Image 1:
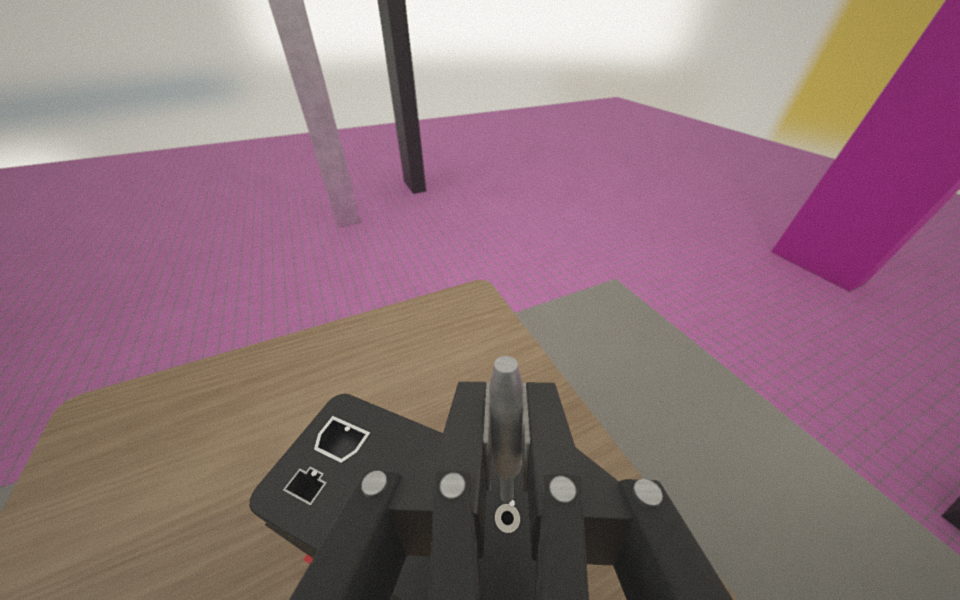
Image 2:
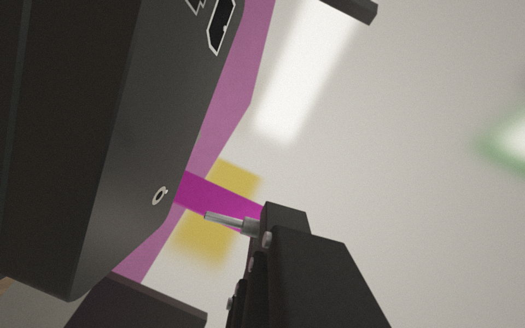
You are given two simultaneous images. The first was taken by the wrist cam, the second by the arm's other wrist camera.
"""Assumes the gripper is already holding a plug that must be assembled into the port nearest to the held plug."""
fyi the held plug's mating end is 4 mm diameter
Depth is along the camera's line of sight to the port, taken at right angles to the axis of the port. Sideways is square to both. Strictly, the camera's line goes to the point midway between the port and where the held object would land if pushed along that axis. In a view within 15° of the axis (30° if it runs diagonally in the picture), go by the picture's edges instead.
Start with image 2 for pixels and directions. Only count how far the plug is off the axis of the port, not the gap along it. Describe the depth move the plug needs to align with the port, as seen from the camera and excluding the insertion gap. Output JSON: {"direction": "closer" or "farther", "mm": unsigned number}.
{"direction": "farther", "mm": 1.5}
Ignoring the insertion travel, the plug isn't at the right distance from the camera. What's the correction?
Move it farther from the camera.
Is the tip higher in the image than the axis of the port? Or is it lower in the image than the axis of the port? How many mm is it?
Higher, 0.5 mm
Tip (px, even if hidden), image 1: (507, 497)
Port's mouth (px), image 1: (507, 517)
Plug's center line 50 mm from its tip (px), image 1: (506, 388)
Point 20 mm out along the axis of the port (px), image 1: (511, 498)
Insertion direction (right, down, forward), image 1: [0.00, 0.74, 0.67]
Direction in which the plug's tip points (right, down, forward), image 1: [0.05, 0.84, 0.54]
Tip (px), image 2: (204, 214)
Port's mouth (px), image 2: (159, 195)
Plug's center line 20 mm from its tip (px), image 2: (246, 226)
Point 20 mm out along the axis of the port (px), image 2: (199, 213)
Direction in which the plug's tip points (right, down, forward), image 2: [-0.95, -0.30, -0.13]
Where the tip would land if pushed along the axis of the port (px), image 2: (158, 194)
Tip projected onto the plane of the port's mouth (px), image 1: (503, 519)
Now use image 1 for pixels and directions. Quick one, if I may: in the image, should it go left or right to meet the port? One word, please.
right
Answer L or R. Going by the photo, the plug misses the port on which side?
L
